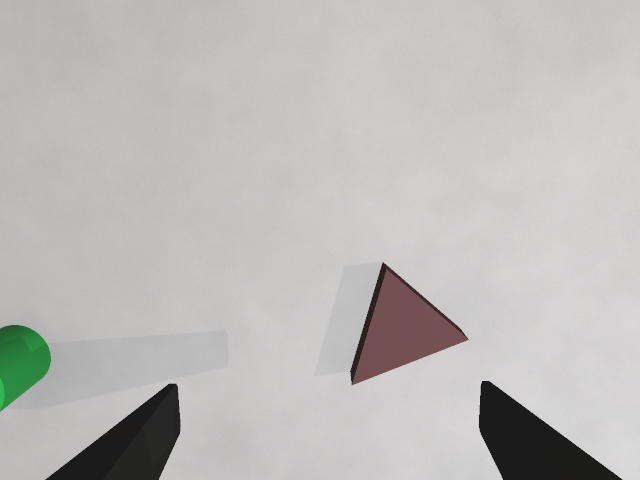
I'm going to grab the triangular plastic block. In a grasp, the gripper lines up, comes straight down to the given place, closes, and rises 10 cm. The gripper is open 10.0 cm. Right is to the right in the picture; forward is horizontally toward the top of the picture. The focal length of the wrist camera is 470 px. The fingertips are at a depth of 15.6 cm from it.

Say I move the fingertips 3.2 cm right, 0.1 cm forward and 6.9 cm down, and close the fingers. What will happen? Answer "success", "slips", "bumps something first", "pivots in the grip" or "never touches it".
success

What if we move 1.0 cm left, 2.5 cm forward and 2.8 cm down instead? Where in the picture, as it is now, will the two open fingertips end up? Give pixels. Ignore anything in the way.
[172, 309] and [434, 306]

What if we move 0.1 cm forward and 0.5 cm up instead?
[173, 411] and [485, 409]

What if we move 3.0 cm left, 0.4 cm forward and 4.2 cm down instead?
[137, 344] and [375, 342]
